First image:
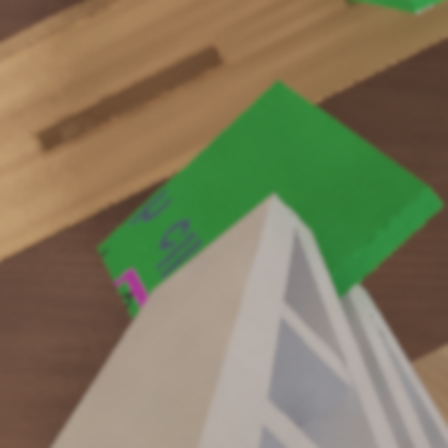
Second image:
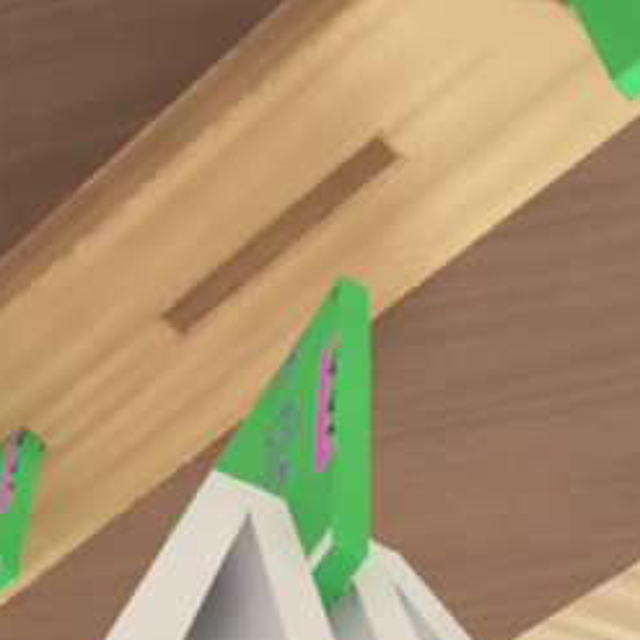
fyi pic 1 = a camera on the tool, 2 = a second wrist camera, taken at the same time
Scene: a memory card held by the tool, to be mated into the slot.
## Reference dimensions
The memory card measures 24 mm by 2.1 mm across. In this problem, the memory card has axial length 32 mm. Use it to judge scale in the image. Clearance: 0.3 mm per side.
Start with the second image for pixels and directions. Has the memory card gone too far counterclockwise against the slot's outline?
Yes

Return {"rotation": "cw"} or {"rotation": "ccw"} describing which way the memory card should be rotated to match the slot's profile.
{"rotation": "cw"}

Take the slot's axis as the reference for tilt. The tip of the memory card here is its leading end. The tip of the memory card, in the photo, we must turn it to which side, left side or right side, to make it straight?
left

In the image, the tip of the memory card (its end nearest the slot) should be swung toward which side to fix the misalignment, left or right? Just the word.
left

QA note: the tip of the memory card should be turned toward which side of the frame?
Left

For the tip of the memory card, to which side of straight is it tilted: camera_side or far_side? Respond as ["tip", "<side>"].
["tip", "far_side"]

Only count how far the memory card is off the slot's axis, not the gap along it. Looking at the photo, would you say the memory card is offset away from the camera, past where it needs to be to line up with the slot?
No

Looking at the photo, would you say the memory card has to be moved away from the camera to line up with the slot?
Yes

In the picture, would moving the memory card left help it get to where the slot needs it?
No

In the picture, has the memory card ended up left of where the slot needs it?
Yes

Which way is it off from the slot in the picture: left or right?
Left
